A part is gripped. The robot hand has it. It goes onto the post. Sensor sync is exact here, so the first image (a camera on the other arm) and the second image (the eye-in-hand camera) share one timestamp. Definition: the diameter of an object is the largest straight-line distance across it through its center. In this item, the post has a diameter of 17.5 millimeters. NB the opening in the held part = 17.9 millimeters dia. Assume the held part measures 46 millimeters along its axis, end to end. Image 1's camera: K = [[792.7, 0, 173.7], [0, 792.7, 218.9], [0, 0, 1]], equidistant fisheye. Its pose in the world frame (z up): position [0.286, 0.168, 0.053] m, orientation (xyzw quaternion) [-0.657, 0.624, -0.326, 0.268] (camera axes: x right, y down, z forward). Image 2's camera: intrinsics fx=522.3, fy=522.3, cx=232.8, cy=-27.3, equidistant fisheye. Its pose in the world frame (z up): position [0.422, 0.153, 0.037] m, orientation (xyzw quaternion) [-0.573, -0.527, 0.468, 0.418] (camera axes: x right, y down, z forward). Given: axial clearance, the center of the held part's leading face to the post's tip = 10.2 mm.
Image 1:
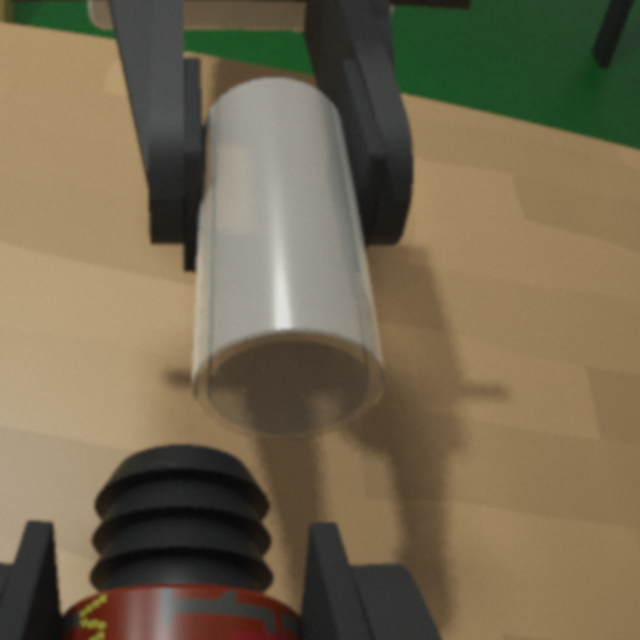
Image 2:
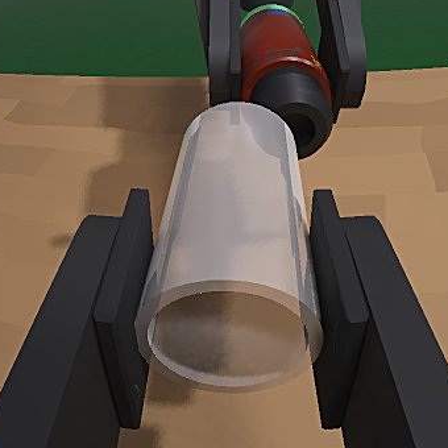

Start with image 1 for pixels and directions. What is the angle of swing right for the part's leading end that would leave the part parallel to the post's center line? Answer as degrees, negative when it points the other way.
2
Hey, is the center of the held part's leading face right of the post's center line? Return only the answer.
yes
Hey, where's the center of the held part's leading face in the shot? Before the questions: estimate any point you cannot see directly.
(288, 391)
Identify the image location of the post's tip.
(182, 478)
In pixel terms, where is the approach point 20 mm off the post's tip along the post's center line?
(183, 328)
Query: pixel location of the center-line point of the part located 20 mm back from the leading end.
(281, 260)
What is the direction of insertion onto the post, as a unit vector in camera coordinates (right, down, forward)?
[-0.01, 0.68, -0.74]
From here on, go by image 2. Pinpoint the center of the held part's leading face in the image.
(238, 152)
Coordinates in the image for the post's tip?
(294, 132)
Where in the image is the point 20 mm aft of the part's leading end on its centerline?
(235, 215)
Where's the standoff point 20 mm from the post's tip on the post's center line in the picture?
(307, 184)
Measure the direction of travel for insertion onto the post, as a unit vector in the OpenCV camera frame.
[0.00, -0.17, 0.99]
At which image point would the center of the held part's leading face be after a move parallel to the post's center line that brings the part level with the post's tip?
(238, 128)
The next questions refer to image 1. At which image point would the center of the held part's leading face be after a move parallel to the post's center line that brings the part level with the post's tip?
(296, 472)
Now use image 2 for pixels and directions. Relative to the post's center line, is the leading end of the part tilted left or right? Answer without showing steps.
right
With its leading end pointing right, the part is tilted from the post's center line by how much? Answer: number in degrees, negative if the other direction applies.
2
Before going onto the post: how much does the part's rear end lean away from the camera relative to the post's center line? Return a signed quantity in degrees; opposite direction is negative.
0
